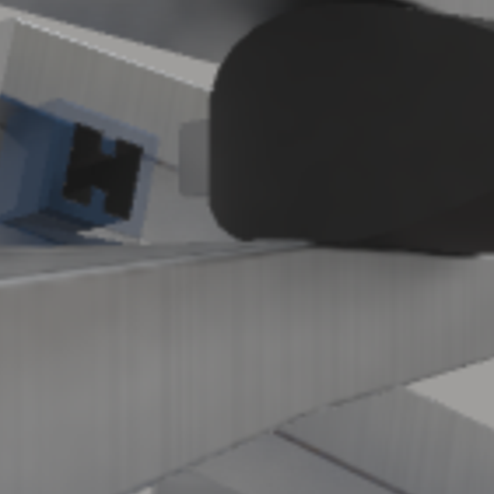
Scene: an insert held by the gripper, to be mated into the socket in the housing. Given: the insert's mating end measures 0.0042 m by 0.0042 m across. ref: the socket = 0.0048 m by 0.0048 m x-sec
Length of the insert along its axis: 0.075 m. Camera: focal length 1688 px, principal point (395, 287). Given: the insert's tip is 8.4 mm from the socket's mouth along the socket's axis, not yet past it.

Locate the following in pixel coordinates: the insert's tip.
(198, 163)

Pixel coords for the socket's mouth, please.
(103, 172)

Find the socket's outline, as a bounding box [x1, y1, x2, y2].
[62, 125, 142, 217]

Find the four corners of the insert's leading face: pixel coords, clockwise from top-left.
(177, 138), (217, 141), (218, 188), (178, 186)

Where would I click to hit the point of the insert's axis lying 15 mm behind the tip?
(353, 142)

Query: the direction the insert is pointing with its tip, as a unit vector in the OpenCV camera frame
[-0.63, 0.02, 0.78]

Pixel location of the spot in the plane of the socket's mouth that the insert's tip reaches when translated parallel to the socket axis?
(123, 185)

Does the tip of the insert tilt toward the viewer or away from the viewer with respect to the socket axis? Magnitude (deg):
Away, 2.8°

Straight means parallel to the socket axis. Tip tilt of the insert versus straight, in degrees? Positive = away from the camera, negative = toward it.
+2.8°

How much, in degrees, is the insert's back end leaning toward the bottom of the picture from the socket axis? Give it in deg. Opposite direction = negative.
4.3

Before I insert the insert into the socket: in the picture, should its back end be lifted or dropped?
Lifted

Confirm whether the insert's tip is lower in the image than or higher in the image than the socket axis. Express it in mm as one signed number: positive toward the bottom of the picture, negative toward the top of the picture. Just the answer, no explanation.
1

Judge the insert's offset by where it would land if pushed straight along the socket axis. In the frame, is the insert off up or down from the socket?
down

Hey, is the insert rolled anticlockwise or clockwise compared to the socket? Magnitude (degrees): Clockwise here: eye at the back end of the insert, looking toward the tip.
Anticlockwise, 15.2°

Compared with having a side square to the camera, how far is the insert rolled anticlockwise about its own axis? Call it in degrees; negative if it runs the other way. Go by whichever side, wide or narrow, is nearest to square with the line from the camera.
-9.6

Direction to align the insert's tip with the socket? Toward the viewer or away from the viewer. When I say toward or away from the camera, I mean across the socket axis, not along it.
Toward

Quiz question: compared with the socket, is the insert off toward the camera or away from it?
Away from it

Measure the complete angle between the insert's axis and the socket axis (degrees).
5.1°
